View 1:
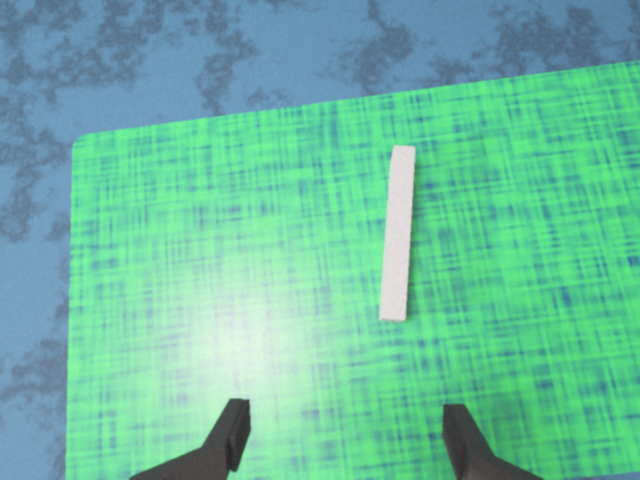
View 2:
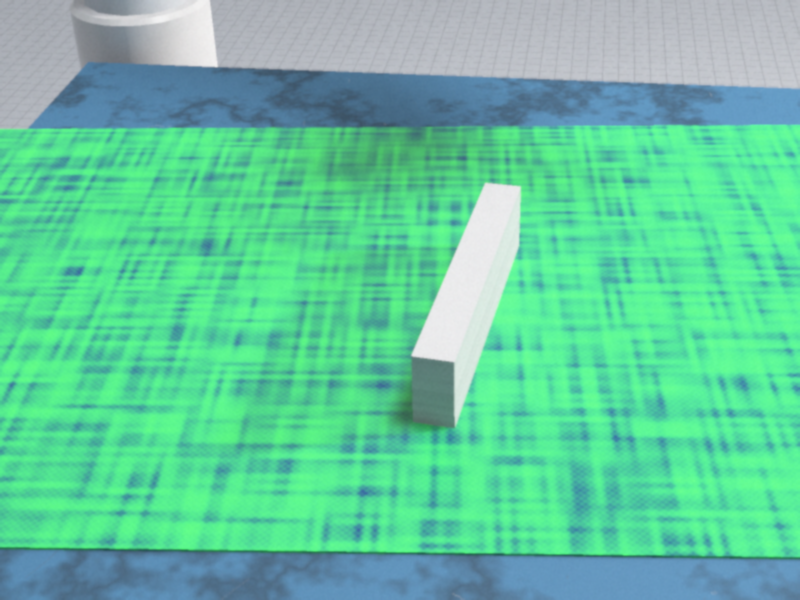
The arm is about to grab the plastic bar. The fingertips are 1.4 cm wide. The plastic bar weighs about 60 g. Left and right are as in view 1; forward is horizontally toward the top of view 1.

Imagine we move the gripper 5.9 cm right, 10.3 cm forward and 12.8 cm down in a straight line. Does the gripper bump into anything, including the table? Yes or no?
No
